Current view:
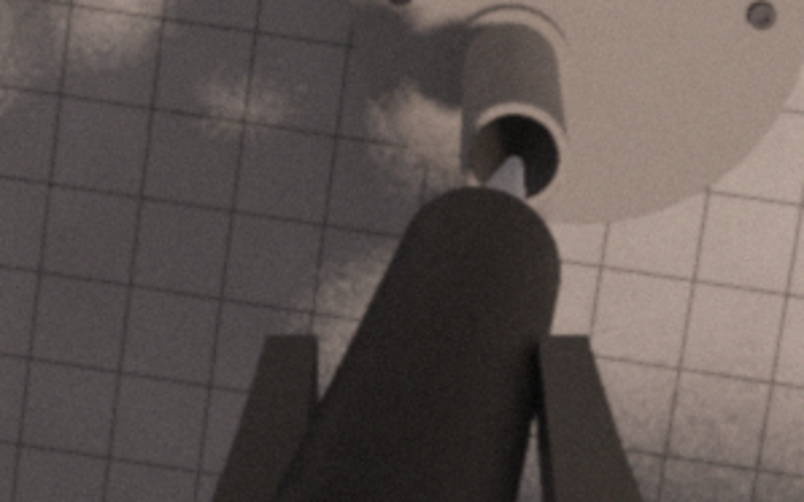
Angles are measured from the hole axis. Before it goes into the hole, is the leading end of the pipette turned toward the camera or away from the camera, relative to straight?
away
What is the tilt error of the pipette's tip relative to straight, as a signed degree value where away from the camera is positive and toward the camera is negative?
+5°
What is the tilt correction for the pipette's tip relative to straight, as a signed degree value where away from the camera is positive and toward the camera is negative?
-5°
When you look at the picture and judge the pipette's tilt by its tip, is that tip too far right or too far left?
The tip is too far right.
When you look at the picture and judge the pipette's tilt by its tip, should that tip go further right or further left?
The tip should go further left.
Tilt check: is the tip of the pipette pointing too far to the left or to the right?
right
